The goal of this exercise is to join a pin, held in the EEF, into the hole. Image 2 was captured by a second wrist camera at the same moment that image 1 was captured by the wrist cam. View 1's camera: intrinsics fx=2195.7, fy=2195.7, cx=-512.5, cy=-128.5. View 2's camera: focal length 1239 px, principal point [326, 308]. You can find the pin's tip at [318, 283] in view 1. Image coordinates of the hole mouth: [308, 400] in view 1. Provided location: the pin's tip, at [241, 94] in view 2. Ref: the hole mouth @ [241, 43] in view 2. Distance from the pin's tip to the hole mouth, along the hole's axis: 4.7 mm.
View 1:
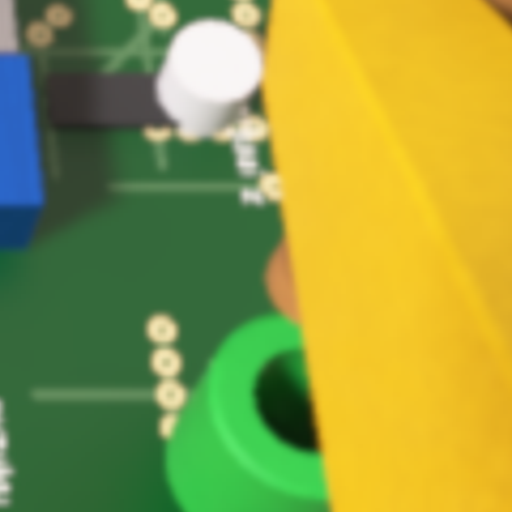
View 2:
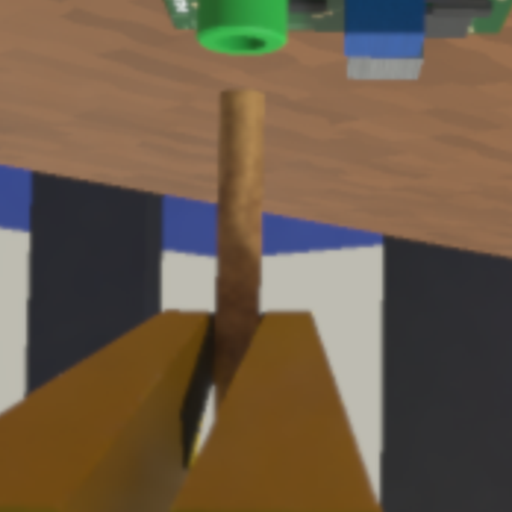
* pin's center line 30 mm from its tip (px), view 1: [499, 27]
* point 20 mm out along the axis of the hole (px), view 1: [415, 266]
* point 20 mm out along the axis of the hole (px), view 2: [237, 218]
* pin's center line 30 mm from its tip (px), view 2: [237, 352]
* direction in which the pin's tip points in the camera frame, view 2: [0.01, -1.00, 0.08]
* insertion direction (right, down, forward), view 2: [0.01, -1.00, 0.08]
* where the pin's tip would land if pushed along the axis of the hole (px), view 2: [242, 55]
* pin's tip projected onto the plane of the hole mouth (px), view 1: [297, 314]

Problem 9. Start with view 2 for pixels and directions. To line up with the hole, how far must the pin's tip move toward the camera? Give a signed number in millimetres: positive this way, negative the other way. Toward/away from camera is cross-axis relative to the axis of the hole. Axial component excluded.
5

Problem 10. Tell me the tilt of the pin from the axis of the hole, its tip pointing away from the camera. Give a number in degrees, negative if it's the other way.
0

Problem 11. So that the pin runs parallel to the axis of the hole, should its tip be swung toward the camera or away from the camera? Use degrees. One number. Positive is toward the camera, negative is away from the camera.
0
